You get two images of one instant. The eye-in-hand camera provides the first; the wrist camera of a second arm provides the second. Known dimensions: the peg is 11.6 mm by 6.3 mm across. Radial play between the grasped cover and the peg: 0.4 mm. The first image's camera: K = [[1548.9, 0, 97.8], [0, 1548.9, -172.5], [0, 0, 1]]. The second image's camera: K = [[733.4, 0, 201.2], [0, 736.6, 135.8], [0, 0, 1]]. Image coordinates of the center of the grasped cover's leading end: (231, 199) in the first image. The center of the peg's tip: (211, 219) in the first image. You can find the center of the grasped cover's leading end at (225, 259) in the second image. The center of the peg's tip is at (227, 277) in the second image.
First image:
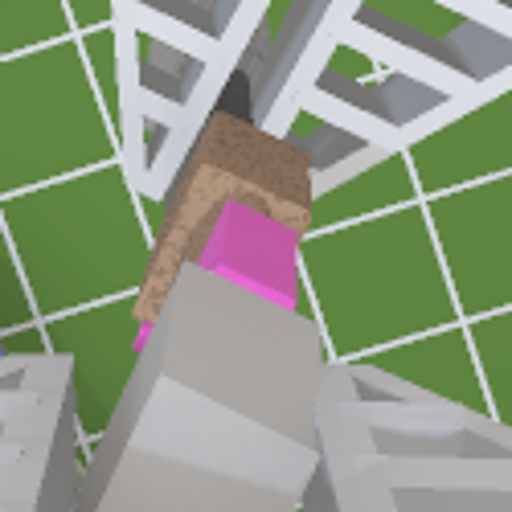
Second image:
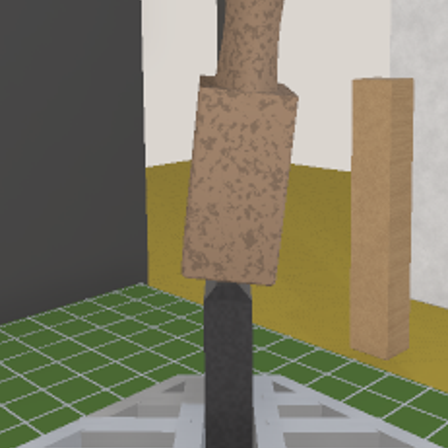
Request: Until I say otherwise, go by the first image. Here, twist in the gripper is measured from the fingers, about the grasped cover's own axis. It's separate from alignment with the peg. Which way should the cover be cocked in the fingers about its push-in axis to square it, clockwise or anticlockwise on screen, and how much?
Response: anticlockwise, 24°
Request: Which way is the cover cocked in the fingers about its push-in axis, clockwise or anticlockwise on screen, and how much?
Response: clockwise, 24°
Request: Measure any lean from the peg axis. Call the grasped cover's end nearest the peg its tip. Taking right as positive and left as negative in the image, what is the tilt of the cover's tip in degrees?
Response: 4°
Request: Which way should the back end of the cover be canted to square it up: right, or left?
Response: It should be canted right.
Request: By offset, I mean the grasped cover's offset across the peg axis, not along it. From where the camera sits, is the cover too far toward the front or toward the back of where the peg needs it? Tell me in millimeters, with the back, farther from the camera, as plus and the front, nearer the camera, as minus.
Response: -3.8 mm
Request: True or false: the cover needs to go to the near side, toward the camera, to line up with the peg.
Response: False
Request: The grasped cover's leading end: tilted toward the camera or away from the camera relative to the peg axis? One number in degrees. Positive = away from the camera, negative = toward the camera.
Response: 8
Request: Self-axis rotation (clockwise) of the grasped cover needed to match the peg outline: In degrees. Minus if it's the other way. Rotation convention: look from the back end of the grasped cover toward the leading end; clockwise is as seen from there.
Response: 2
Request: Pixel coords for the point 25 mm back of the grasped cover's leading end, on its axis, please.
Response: (220, 273)
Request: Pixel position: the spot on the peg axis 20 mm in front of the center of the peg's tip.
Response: (213, 304)
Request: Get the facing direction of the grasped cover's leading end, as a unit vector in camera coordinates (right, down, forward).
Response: [0.13, -0.04, 0.99]
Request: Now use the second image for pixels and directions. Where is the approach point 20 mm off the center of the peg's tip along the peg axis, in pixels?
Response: (226, 129)
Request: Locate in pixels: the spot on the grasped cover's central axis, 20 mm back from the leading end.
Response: (243, 106)
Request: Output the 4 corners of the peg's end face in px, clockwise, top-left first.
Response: (216, 269), (238, 269), (239, 285), (215, 285)
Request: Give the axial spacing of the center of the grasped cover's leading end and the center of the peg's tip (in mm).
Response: 3.5
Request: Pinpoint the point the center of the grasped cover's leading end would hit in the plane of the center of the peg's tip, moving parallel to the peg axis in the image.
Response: (226, 286)
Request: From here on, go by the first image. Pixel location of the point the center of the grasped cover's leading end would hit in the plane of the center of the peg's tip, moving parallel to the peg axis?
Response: (230, 186)
